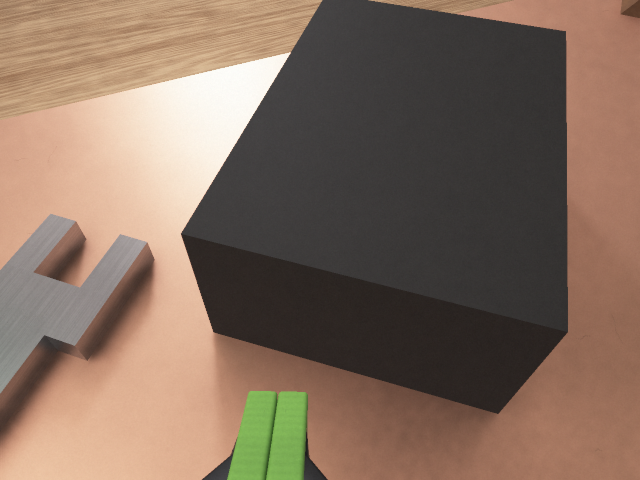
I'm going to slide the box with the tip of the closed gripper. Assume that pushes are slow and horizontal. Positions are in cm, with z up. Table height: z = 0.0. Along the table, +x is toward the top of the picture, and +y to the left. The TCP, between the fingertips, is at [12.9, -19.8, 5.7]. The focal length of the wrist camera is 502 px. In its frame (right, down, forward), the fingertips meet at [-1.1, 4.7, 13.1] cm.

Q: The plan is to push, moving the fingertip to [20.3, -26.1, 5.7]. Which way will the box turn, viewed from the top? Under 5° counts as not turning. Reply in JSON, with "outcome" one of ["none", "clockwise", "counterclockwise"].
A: {"outcome": "counterclockwise"}

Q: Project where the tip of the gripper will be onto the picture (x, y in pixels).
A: [467, 210]

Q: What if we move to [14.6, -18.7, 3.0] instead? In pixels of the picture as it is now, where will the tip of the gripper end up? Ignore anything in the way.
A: [251, 393]

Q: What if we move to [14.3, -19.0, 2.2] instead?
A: [261, 414]

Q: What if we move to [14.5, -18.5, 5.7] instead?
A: [235, 364]

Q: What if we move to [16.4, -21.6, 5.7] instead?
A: [342, 306]
